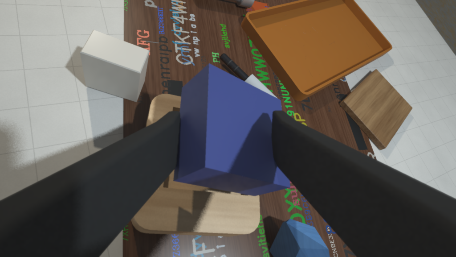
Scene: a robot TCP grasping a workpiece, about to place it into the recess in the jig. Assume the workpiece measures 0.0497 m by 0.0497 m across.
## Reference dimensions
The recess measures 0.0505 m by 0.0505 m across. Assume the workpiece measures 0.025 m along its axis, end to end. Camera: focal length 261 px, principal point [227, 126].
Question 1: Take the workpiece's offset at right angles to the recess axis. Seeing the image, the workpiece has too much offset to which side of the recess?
The left

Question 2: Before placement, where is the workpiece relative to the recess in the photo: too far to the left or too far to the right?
It's too far to the left.

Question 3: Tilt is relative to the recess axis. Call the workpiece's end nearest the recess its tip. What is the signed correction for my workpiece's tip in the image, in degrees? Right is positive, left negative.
18°

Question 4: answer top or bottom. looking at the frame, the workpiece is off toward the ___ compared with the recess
bottom
